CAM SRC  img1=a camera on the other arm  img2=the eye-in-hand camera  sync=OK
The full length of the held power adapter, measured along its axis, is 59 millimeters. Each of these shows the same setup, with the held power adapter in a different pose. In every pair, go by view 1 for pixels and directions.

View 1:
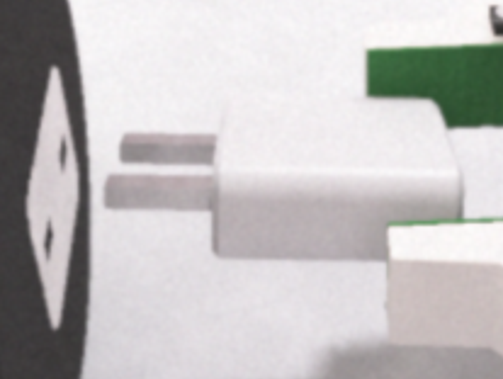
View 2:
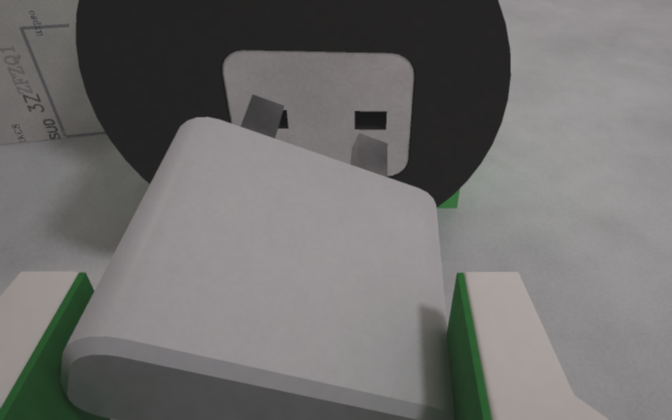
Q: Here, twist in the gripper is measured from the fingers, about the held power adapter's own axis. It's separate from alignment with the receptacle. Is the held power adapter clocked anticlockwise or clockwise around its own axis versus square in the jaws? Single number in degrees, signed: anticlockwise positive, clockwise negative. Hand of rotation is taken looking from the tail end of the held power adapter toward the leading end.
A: -22.3

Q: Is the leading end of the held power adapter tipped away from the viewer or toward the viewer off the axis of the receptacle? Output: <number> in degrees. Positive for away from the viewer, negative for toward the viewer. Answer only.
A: -0.9

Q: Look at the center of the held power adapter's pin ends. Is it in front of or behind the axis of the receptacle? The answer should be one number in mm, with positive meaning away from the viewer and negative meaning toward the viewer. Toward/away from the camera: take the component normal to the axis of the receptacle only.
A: -3.0

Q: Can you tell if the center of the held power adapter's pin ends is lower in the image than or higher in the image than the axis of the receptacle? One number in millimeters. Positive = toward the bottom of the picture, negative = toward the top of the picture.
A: -4.2
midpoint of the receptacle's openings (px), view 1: [56, 195]
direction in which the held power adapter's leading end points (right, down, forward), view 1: [-1.00, -0.03, -0.07]
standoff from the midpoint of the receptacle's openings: 10.6 mm

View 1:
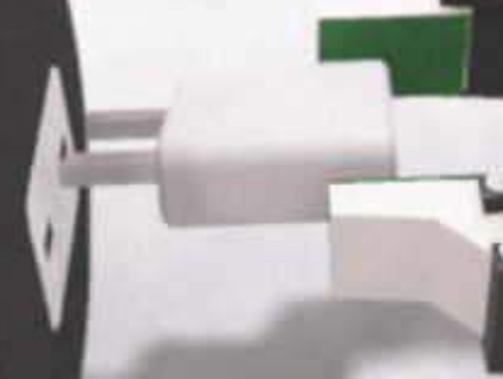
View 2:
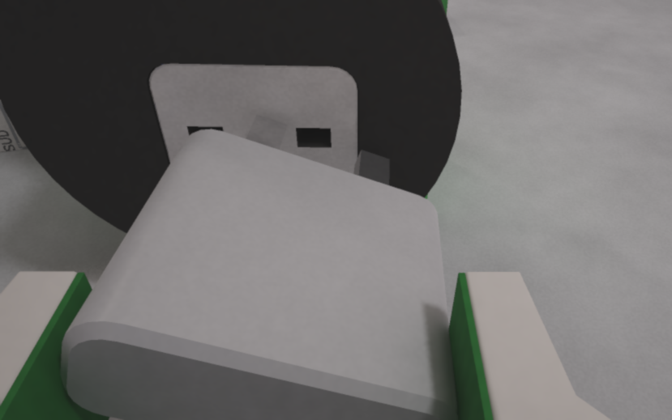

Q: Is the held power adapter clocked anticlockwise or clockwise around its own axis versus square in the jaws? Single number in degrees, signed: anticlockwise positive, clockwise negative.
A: -19.9

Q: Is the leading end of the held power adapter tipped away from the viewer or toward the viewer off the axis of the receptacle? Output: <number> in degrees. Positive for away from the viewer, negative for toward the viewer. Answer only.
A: 2.9

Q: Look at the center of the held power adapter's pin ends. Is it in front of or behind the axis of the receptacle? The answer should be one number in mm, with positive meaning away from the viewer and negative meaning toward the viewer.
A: 9.7

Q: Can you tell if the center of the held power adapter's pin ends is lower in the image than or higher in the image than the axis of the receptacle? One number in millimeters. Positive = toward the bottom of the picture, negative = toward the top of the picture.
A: -8.5
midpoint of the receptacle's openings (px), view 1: [56, 195]
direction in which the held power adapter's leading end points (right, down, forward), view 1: [-1.00, 0.04, -0.01]
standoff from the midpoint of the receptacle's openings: 1.9 mm

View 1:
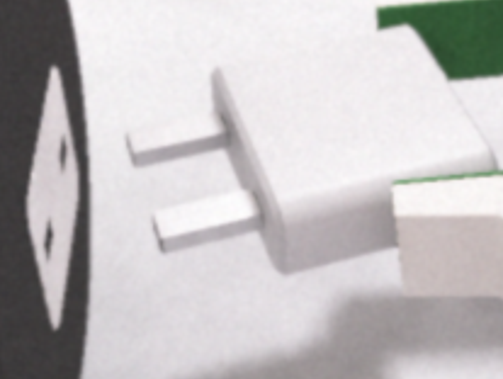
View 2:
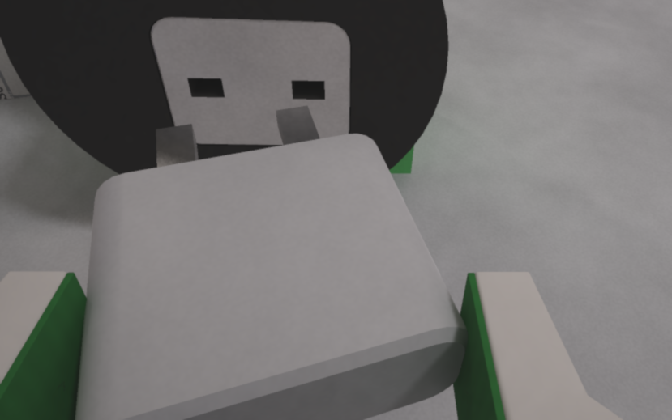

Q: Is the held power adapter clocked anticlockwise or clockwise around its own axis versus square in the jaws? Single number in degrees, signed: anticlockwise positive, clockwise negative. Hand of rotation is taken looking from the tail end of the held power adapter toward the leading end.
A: -0.2

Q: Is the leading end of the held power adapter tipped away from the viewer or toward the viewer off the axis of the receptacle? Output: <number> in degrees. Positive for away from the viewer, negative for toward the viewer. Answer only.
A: -11.9

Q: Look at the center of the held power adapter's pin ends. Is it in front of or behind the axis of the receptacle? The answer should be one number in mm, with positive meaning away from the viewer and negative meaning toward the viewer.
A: -2.8

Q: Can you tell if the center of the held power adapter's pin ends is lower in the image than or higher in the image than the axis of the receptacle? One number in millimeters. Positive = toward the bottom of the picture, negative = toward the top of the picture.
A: -0.1
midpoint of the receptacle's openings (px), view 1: [56, 195]
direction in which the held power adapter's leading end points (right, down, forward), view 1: [-0.94, 0.21, -0.27]
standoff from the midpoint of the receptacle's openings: 15.4 mm

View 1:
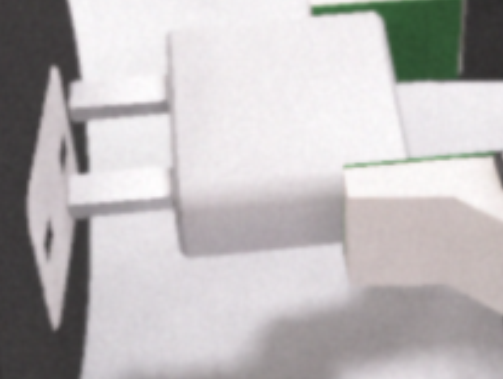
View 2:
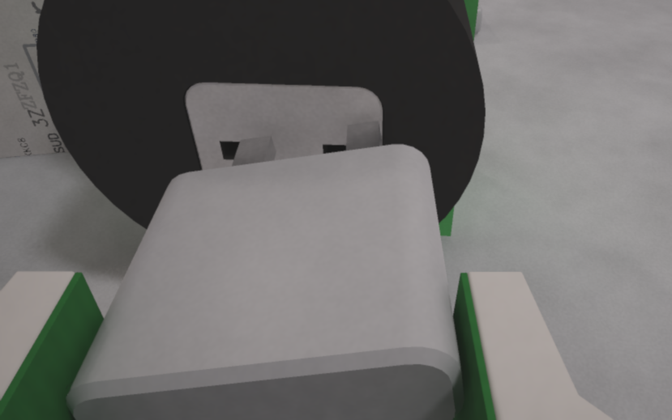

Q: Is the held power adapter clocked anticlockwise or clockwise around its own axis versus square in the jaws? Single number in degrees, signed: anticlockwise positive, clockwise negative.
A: 10.2

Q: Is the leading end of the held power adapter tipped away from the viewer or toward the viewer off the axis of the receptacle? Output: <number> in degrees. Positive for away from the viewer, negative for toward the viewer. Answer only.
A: -3.0

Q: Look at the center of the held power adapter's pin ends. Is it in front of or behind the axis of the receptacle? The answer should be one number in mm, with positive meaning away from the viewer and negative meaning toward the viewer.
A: 0.4

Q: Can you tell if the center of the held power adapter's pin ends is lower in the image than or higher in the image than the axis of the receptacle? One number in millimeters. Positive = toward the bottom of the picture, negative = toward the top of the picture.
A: -8.1
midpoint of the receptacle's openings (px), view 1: [56, 195]
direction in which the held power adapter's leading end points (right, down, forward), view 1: [-0.99, 0.09, -0.11]
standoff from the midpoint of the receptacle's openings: 2.5 mm
